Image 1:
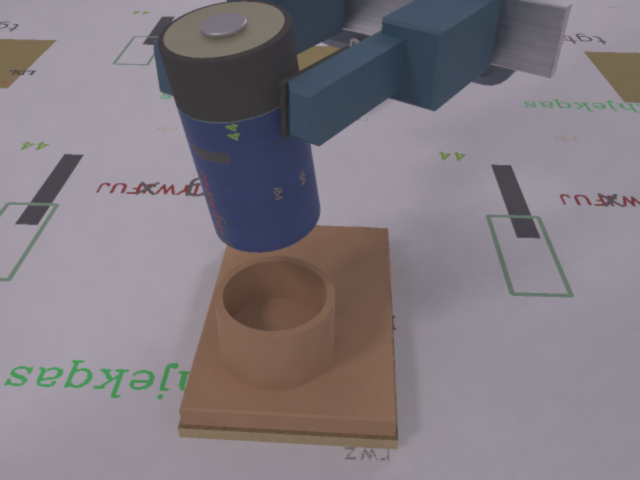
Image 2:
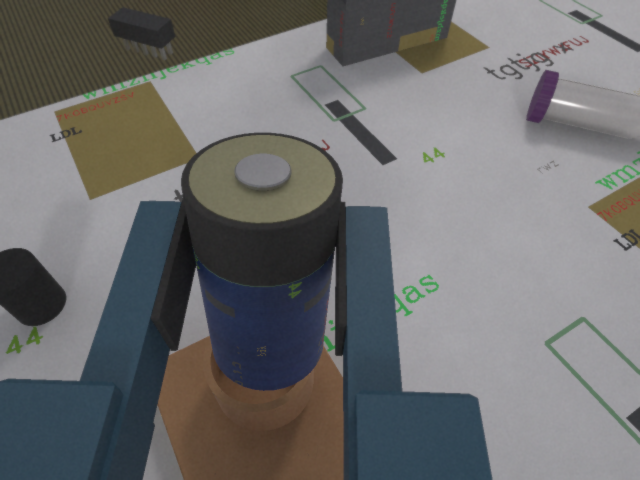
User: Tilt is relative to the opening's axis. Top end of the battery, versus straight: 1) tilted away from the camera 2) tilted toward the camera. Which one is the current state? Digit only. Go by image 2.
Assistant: 1
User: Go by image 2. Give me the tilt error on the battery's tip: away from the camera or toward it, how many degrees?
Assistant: Toward the camera, 8°
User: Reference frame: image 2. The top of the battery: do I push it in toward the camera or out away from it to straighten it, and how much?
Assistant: In toward the camera, 8 degrees
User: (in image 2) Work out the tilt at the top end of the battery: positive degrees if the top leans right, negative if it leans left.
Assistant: +5°
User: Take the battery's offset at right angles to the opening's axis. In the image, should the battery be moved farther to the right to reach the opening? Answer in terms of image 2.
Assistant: No
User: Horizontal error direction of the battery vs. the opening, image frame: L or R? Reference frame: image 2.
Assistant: R
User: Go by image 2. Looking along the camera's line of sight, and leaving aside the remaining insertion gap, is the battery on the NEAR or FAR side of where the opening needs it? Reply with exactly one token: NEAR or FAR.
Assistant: NEAR
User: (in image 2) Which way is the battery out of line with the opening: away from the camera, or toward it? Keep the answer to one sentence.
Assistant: It is out of line toward the camera.
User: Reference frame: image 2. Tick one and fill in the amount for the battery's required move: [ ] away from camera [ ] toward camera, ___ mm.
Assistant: Away from camera, 6.7 mm
